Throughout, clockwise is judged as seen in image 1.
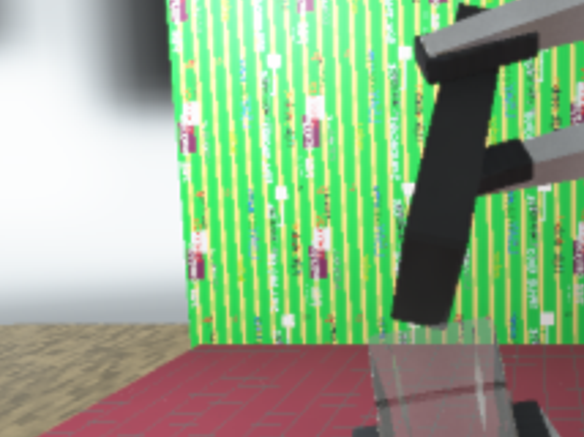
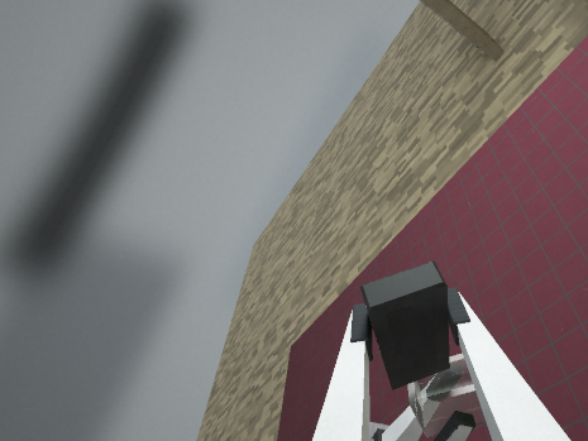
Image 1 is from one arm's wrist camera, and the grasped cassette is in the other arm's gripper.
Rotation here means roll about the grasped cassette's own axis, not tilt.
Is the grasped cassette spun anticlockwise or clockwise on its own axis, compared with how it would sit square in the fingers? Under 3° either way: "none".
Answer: clockwise

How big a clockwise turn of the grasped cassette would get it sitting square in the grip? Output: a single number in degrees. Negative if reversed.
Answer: -11

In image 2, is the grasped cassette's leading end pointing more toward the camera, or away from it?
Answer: away
